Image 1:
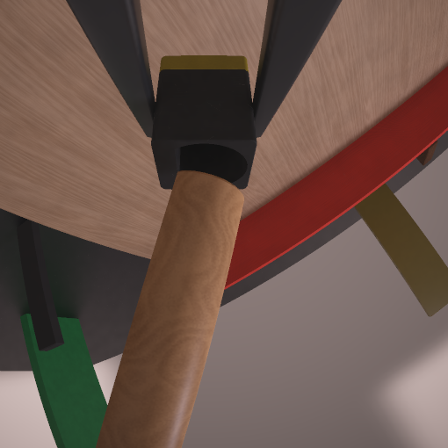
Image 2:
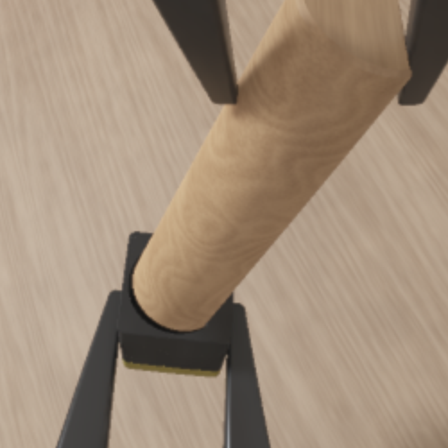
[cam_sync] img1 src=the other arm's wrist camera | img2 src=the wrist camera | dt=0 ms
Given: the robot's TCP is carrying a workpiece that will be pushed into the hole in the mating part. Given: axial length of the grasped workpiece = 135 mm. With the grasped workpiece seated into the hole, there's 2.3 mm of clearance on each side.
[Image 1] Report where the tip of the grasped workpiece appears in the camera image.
(203, 188)
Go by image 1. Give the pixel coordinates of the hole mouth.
(203, 168)
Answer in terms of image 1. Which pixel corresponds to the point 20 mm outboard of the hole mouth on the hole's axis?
(203, 211)
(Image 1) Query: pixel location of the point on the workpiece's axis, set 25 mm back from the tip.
(187, 249)
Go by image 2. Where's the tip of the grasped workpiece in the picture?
(178, 288)
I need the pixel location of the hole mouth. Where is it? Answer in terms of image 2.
(178, 286)
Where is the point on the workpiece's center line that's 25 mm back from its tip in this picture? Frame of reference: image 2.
(200, 256)
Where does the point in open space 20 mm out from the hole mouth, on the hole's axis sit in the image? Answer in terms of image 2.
(180, 264)
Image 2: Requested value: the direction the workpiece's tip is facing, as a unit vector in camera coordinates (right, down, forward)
[-0.44, 0.62, 0.65]
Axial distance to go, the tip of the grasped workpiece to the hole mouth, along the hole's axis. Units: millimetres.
12.9 mm
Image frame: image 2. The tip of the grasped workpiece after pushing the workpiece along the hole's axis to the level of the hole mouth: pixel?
(177, 301)
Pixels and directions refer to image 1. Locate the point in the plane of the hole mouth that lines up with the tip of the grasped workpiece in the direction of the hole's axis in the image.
(203, 160)
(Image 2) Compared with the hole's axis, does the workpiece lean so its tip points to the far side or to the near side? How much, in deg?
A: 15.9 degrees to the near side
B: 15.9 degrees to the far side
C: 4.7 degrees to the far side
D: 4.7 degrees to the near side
D
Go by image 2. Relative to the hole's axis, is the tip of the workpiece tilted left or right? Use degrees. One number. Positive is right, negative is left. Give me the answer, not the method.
-13.8
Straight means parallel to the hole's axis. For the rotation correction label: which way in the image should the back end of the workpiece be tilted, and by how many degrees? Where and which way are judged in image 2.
Left, 13.8°
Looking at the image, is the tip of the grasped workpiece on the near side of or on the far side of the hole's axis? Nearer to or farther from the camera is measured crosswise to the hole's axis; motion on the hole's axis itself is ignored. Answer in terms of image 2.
near side
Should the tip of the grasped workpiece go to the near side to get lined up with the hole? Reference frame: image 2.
no
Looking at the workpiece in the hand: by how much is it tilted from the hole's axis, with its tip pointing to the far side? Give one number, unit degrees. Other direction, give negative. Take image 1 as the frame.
-4.7
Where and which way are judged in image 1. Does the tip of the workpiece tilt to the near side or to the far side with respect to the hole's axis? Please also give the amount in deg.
near side, 4.7 degrees
